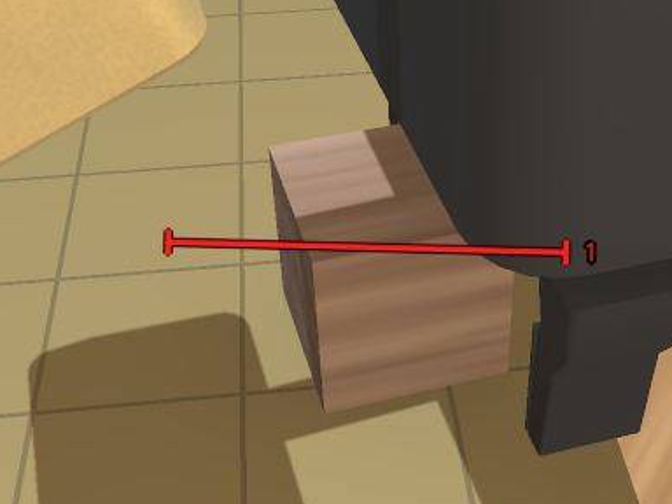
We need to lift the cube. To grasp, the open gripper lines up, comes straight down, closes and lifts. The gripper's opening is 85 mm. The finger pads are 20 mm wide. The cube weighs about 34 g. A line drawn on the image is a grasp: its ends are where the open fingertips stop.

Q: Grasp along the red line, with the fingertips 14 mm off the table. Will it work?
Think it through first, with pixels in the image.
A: Open fingertips: (168, 242) and (566, 252)
Way in: clear.
The fingers overlap it by 25 mm from their tips.
Width at the pads: 44 mm
Once gripped, the pads press on it about 10° from head-on.
Weight: about 34 g
Center of mass: (389, 260), 12 mm horizontally from the middle of where it's gripped
The pads can hold that.
Answer: Yes.
